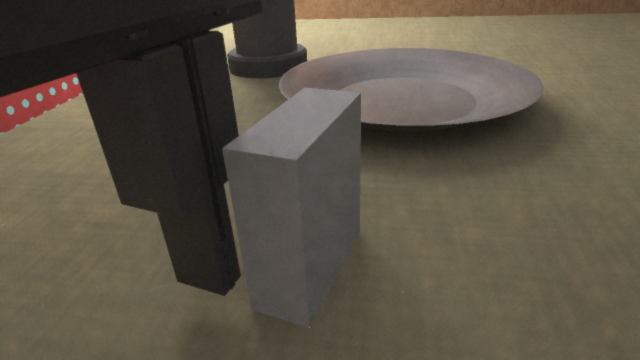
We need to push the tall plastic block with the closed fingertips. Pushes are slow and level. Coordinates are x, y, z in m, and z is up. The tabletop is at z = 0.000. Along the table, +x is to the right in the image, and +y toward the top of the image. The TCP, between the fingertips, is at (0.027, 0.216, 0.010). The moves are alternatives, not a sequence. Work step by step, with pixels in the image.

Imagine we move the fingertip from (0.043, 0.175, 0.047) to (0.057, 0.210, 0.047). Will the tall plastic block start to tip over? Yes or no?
Center of mass: (307, 199)
Path: (206, 283) to (273, 207)
The push is 0.047 m up, and the edge of the base is 0.031 m past the center of mass.
Tipping takes table friction over about 0.7, and most tables have less.
Answer: No

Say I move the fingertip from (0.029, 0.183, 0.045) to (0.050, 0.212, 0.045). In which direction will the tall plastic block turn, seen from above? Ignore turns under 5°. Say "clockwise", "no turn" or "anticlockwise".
Center of mass: (307, 199)
Path: (164, 271) to (255, 210)
Looking along the push, its line passes 0.001 m left of the center of mass.
That leaves almost no lever to turn it.
Answer: no turn
